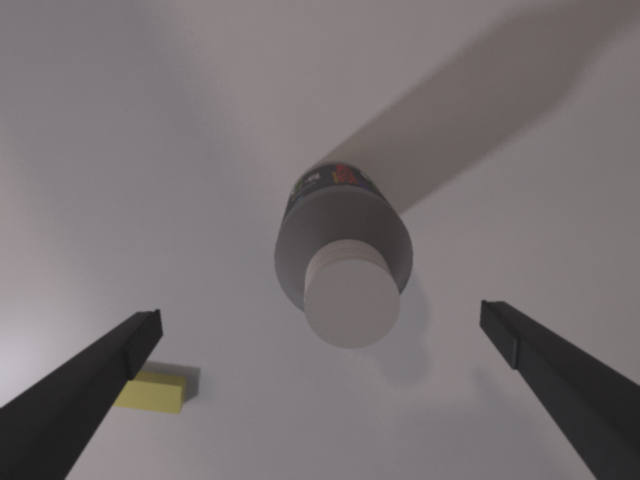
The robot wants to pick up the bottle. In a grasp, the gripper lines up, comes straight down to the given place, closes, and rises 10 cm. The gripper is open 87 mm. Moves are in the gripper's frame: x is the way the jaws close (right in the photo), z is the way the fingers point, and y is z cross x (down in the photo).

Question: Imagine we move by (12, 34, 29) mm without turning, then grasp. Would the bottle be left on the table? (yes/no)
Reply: yes

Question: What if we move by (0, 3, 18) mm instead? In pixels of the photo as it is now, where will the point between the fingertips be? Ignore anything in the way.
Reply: (320, 303)

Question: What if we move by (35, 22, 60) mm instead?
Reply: (407, 301)
